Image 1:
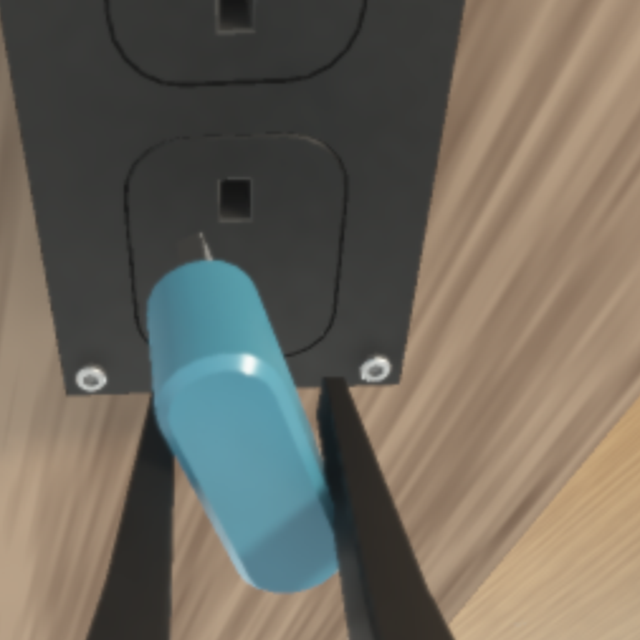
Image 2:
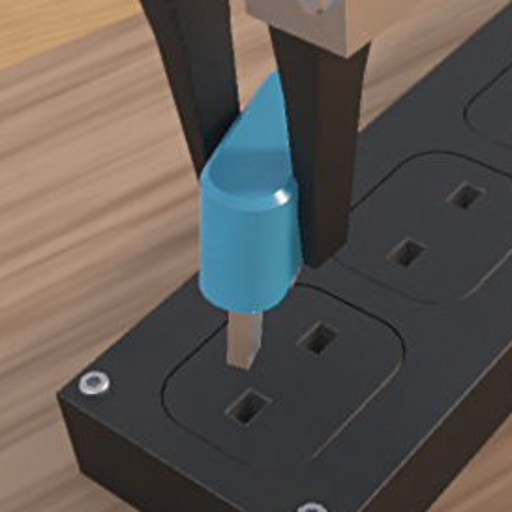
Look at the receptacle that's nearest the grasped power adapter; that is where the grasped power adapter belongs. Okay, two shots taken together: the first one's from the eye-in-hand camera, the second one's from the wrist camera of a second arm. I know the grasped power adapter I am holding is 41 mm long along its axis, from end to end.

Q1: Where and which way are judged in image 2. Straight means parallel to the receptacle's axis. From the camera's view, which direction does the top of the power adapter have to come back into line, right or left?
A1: Left
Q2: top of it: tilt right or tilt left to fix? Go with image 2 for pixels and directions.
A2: left
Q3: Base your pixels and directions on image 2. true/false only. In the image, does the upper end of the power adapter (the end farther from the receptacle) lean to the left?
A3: false
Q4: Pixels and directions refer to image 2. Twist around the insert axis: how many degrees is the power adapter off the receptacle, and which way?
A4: 19°, counterclockwise
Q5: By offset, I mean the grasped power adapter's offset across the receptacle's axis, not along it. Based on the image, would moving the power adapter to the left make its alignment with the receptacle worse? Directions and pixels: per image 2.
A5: Yes
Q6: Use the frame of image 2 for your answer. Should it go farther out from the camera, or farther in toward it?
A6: Farther in toward the camera, 2 mm.
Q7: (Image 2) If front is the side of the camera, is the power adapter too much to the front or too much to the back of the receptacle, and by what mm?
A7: Too much to the back, 2 mm.
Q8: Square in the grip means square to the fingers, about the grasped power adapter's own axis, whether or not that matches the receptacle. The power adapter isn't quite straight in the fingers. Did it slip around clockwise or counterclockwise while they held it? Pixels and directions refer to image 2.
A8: It slipped around counterclockwise, 22 degrees.
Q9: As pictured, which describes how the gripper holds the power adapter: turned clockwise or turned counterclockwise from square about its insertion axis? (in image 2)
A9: It's held turned counterclockwise from square.
